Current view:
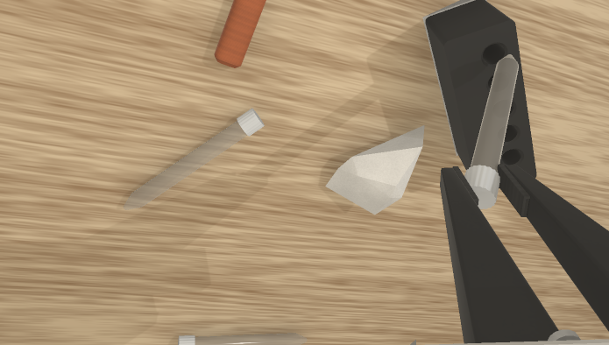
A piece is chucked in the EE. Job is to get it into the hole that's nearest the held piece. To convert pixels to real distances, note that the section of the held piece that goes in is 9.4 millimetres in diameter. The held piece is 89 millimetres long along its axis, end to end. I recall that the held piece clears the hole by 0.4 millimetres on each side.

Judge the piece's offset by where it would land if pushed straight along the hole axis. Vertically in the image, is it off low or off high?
High
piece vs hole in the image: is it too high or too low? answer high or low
high
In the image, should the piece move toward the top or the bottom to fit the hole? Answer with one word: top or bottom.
bottom
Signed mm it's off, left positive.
-5.0 mm
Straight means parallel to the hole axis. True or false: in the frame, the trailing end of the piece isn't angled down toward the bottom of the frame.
False
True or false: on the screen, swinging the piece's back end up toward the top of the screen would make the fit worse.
False
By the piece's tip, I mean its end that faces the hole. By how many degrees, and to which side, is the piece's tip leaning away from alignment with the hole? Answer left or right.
23 degrees, right
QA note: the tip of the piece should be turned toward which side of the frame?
Left
